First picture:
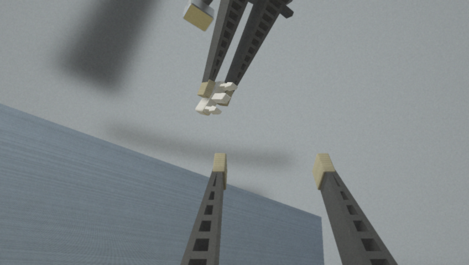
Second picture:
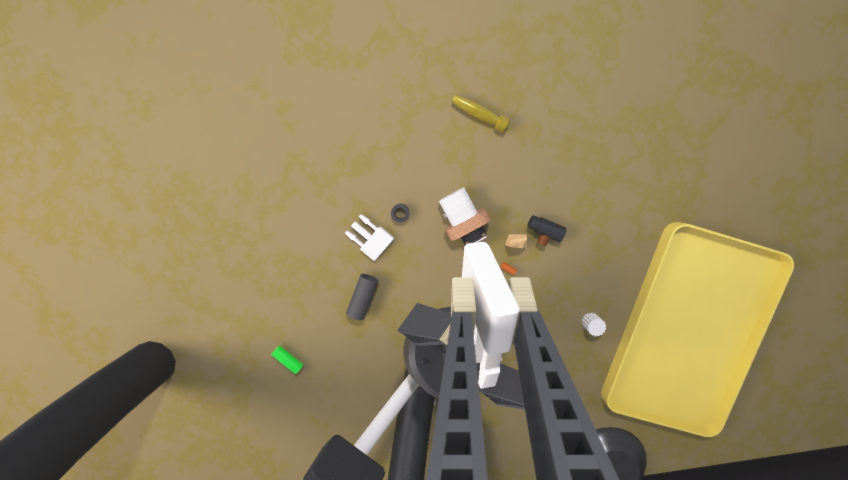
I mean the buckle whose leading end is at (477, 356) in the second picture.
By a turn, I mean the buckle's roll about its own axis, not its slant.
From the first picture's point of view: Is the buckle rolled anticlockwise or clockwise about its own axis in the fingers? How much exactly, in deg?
Clockwise, 12 deg
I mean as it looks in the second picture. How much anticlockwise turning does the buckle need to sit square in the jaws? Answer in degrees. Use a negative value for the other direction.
-12
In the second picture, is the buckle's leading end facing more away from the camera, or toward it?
Away
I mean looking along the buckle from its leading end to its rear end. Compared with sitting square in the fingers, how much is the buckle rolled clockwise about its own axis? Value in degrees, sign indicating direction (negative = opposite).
12
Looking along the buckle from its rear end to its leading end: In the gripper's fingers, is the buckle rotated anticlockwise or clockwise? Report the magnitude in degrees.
Anticlockwise, 12 deg
